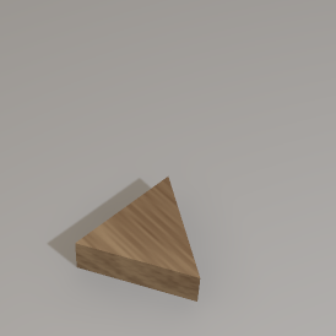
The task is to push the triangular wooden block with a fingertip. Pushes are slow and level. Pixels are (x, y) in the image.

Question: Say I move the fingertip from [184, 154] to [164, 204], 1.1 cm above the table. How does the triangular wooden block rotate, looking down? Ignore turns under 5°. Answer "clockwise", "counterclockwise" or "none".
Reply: none
